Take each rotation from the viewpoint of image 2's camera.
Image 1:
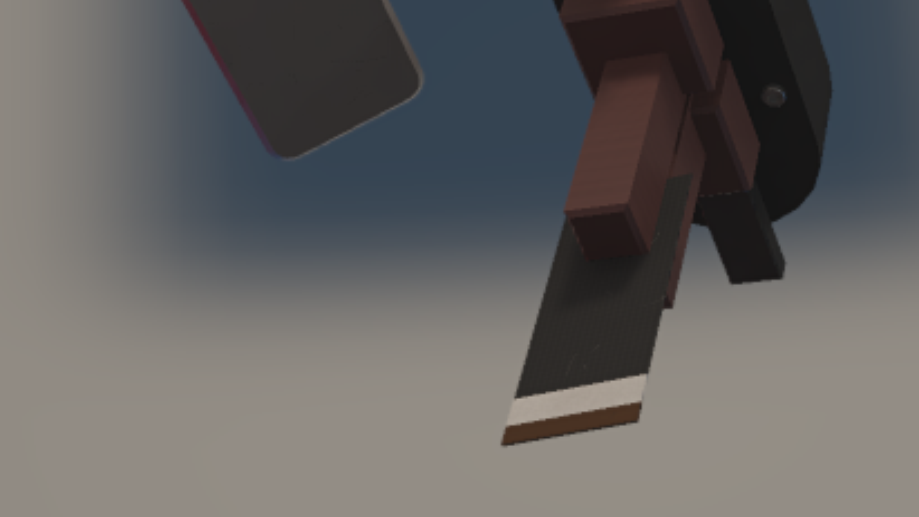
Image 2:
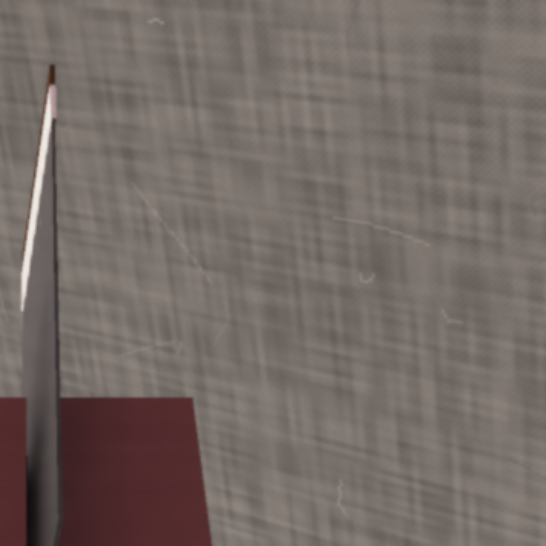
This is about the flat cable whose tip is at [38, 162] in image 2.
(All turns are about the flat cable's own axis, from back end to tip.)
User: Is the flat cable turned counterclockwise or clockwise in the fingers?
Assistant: clockwise
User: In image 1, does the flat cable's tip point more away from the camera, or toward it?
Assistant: toward
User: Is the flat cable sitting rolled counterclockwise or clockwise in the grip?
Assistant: clockwise
